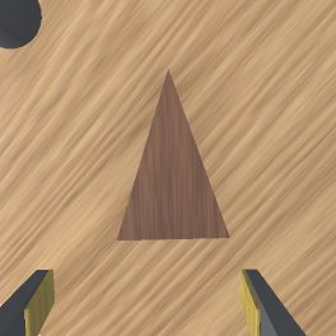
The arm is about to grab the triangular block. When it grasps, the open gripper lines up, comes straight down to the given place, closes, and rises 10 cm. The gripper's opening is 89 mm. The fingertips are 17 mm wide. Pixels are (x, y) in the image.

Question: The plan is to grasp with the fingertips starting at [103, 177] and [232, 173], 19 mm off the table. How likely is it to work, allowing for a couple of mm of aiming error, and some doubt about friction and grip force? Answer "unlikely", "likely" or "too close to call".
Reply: likely
